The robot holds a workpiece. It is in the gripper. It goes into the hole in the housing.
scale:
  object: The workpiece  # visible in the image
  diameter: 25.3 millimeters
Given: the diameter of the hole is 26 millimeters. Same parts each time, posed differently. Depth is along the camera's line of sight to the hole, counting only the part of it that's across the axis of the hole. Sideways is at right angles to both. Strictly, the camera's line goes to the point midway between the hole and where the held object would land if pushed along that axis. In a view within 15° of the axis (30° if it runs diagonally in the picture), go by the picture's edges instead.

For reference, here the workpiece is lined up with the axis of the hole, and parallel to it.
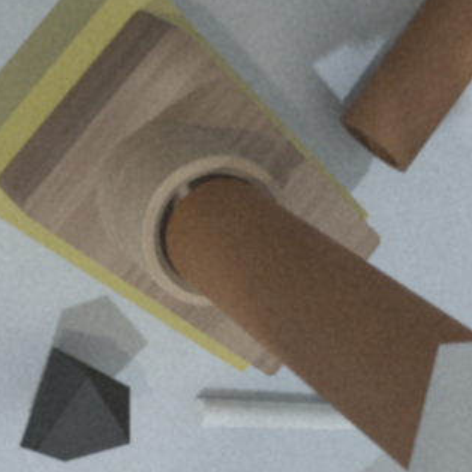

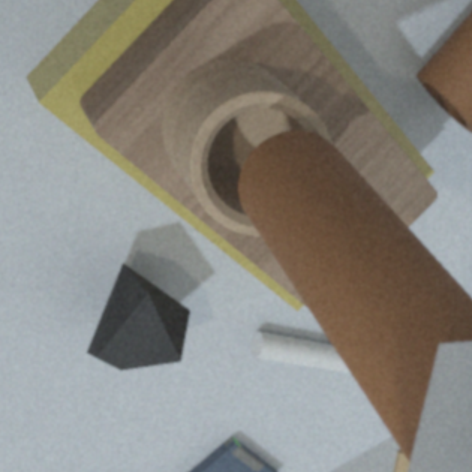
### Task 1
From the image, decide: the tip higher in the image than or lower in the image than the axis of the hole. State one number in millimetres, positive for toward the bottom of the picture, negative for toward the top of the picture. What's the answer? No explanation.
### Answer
0
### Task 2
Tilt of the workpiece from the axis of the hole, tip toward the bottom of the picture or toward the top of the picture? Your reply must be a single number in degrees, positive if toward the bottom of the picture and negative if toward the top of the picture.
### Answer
-3
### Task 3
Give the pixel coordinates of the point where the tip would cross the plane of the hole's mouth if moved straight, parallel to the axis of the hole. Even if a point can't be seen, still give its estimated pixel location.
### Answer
[275, 164]

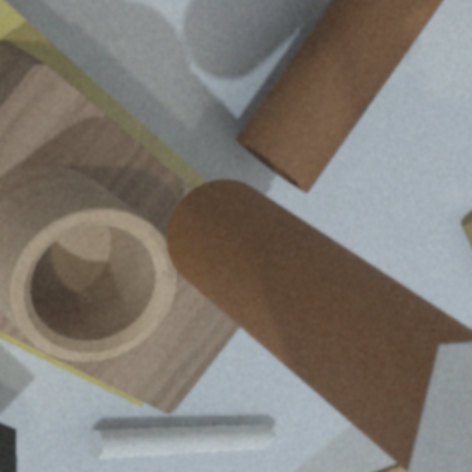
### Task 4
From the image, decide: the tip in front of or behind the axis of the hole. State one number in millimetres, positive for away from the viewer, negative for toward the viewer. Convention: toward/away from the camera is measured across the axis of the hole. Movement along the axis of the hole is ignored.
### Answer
+12
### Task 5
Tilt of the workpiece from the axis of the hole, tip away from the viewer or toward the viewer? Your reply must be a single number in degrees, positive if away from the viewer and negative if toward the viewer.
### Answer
+5
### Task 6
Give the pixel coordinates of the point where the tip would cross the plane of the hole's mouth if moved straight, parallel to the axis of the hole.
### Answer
[213, 229]

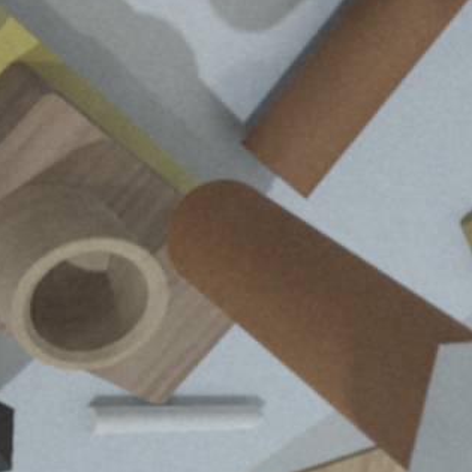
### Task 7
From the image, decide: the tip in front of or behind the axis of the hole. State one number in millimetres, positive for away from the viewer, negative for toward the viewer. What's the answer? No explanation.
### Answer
-3
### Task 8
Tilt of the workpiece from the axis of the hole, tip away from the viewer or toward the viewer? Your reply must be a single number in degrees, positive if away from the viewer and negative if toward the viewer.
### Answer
+8
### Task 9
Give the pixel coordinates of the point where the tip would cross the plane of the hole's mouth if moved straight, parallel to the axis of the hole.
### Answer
[197, 212]

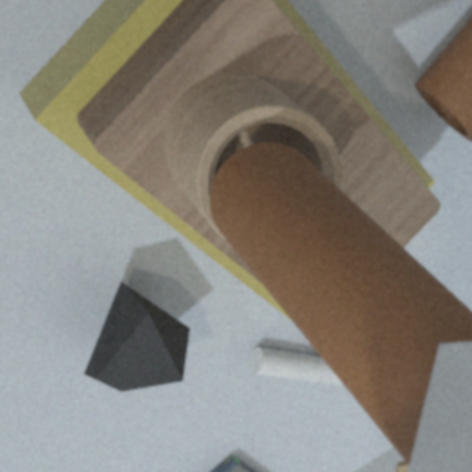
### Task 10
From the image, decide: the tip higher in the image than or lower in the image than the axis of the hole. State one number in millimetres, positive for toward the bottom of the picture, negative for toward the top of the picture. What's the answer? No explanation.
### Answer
0
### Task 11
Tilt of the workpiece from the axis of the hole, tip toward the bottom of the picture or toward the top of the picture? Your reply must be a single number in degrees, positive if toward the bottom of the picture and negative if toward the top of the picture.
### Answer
-2
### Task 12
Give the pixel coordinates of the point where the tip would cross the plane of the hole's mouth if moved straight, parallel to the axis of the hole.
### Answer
[257, 189]

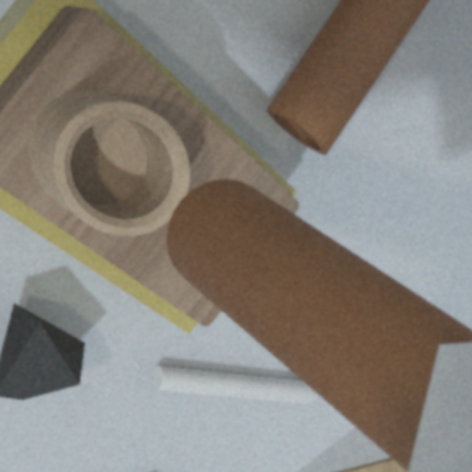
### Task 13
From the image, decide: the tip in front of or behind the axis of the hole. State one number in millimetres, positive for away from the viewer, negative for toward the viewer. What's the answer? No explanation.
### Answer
+4
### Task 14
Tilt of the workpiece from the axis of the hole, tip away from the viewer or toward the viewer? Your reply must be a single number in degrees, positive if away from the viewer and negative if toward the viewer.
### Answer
-6
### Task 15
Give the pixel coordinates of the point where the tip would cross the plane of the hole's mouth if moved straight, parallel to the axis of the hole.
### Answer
[134, 187]
